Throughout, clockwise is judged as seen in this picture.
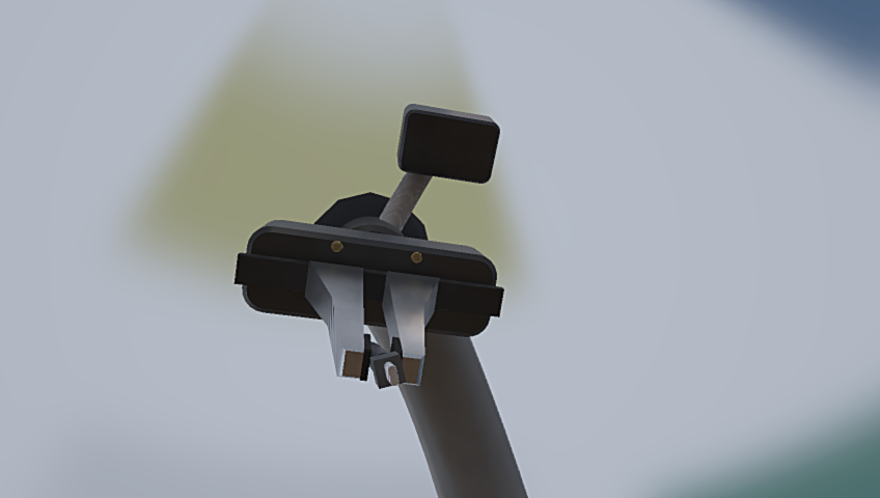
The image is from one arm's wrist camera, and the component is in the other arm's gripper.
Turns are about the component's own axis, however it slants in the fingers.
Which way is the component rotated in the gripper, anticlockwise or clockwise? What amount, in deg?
Anticlockwise, 20 degrees
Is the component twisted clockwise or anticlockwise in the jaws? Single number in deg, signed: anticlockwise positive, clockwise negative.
20
